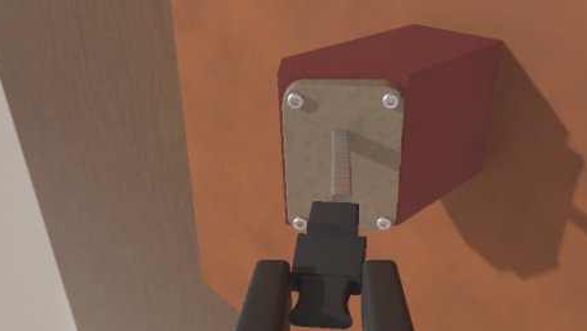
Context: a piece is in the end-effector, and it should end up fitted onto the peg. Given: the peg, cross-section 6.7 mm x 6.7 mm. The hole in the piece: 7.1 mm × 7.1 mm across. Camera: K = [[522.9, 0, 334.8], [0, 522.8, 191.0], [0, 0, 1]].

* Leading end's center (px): (335, 221)
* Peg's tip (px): (342, 203)
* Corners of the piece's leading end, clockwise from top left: (311, 200), (359, 202), (358, 241), (312, 239)
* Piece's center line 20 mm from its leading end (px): (329, 262)
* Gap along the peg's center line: 0.011 m
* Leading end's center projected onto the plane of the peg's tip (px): (335, 203)
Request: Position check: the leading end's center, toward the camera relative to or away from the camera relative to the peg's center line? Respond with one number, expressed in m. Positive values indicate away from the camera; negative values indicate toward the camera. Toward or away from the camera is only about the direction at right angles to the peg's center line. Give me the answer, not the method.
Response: 0.000
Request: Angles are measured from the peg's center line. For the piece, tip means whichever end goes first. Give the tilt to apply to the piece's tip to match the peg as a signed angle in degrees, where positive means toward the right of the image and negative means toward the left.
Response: -4.8°
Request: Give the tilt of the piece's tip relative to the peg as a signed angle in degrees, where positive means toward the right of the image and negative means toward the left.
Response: +4.8°
